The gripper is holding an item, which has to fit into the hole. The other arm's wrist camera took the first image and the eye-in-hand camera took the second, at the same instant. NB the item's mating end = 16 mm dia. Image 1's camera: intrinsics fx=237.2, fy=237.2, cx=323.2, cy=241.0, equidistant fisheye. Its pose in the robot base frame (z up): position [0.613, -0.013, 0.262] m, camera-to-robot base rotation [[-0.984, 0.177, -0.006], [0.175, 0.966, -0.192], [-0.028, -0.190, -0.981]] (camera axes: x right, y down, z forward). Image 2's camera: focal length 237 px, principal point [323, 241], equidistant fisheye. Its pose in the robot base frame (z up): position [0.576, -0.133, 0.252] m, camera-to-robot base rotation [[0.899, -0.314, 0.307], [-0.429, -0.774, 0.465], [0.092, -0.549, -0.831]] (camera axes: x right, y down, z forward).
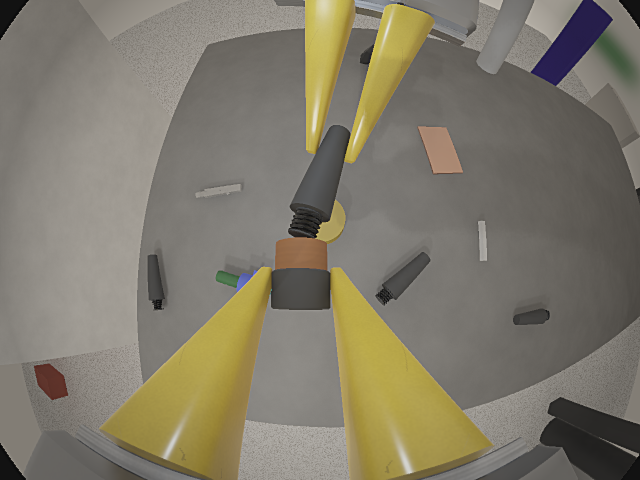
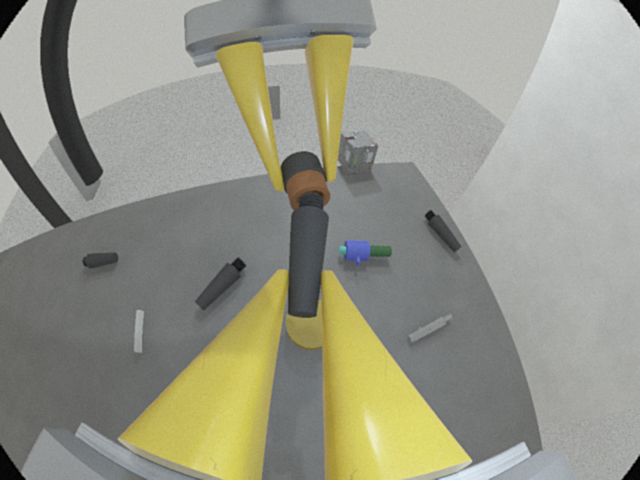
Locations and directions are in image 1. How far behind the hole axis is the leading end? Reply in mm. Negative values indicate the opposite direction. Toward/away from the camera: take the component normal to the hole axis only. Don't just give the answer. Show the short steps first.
Image 1: leading end at [301, 236], hole at [301, 244]
Image 2: leading end at [311, 200], hole at [310, 200]
Let g be the gap along the axis, d the offset away from image 1's camera, and s the offset to the right in image 1
s ≈ -0.1 mm
In image 1 it looks 3.9 mm out along the axis: 0.97 g - 0.24 d = 3.9
In image 2 it looks 0.2 mm out along the axis: 0.79 g + 0.6 d - 0.08 s = 0.2
Solving: g = 3.1 mm, d = -3.8 mm
So: -3.8
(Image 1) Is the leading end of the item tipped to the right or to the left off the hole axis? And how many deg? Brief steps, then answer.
Leading end at [301, 236]
50 mm back along its center line: [329, 159]
If it were straight, that would be at [303, 156]
The difference has a component of 25.3 px to the right
At about 1.68 px/mm, that's 25.3 / 1.68 = 15.1 mm
Its rear end leans asin(15.1 / 50) = 18° that way, so its leading end points to the left
So: Left, 18°
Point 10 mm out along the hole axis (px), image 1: [301, 226]
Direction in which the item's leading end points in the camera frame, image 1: [-0.30, 0.93, -0.23]
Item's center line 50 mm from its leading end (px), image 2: [305, 274]
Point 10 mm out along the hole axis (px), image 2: [314, 212]
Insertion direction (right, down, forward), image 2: [-0.26, -0.85, 0.46]
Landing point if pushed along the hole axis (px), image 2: [310, 197]
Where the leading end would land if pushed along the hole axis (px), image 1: [301, 242]
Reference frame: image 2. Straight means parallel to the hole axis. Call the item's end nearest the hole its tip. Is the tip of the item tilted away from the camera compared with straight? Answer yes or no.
yes
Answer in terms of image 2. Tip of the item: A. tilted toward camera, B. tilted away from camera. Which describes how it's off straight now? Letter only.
B
